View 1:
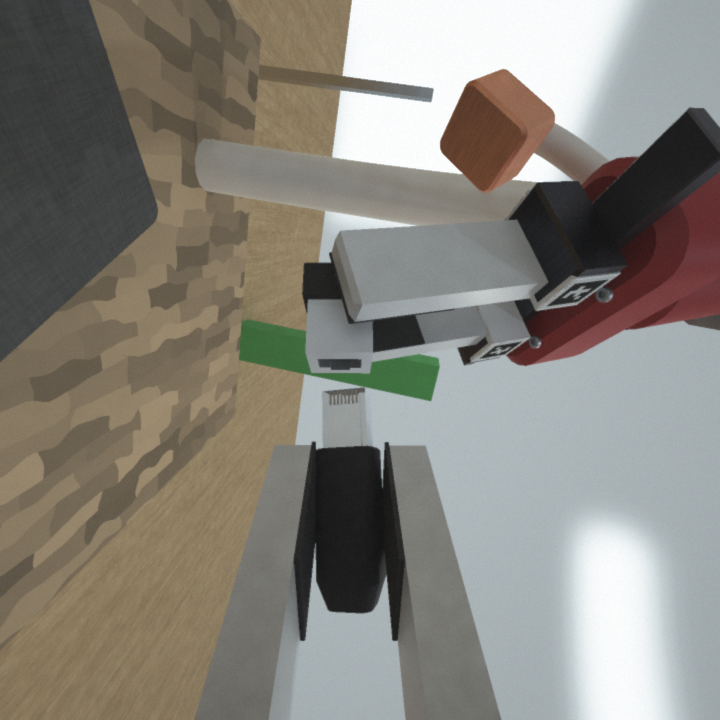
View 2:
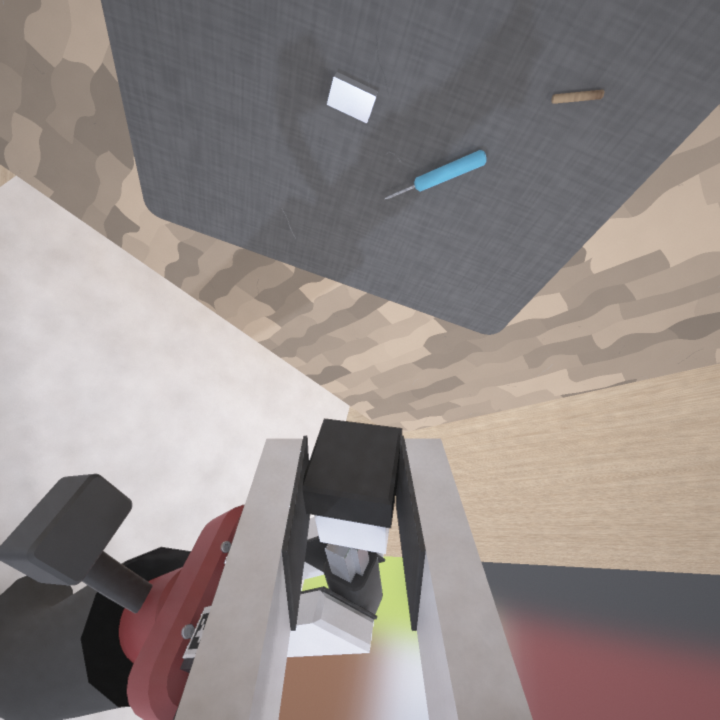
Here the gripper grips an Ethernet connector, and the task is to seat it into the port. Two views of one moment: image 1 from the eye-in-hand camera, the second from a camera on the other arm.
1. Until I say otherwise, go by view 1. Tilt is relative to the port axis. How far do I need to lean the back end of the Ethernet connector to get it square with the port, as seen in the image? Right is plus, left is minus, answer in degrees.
-2°
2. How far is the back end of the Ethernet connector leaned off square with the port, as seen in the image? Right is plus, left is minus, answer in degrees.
2°
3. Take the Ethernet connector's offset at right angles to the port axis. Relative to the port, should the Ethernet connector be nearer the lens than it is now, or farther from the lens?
Farther
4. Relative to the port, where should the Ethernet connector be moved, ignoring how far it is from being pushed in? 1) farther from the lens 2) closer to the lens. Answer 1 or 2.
1
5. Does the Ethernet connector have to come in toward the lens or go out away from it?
out
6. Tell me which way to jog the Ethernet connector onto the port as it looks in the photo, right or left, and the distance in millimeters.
Left, 1.9 millimeters
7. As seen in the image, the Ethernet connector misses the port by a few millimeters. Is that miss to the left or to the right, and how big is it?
To the right, 1.9 mm
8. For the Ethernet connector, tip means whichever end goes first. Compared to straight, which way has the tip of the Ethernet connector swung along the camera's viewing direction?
Toward the camera
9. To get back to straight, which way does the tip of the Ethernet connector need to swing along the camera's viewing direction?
Away from the camera
